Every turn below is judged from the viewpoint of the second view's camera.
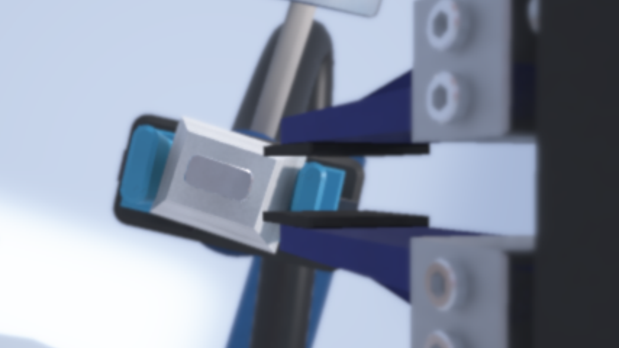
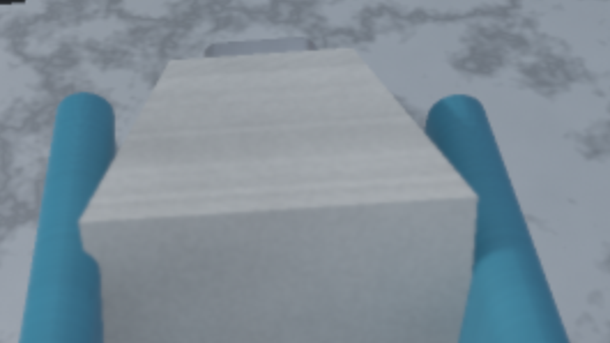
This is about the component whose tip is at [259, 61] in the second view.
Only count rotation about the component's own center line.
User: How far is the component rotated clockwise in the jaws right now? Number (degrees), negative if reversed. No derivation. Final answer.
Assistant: -5

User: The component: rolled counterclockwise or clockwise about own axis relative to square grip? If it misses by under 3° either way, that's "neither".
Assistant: counterclockwise
